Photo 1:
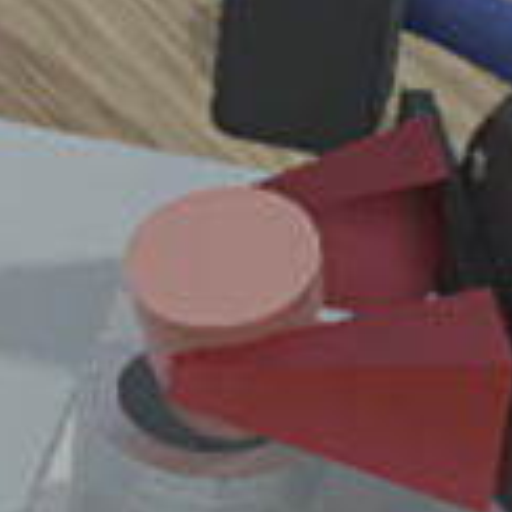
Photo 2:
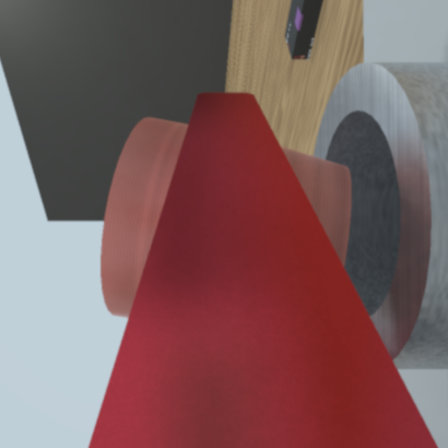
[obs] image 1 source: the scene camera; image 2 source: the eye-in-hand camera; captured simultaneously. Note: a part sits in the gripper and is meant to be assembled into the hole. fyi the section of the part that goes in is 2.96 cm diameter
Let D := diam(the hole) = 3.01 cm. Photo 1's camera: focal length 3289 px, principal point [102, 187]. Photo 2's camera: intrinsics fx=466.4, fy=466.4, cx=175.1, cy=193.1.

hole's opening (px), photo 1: [206, 395]
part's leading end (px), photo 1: [239, 384]
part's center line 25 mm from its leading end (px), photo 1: [224, 276]
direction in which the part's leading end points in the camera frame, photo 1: [0.13, 0.72, 0.68]
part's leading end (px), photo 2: [332, 248]
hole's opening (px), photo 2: [351, 213]
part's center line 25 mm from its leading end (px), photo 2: [167, 221]
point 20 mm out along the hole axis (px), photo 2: [216, 213]
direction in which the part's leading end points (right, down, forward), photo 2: [0.97, 0.15, -0.20]
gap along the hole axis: 0.0031 m
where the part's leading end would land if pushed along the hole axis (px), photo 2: [353, 248]
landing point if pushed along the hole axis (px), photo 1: [237, 399]
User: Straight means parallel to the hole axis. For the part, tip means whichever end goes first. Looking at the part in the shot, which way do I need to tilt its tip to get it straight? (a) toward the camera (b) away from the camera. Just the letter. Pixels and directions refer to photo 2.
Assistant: b
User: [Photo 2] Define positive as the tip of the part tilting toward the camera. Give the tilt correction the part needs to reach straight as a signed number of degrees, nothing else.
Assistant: -11
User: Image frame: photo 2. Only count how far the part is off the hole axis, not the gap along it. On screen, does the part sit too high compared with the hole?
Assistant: No
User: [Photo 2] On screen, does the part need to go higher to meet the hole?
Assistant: Yes
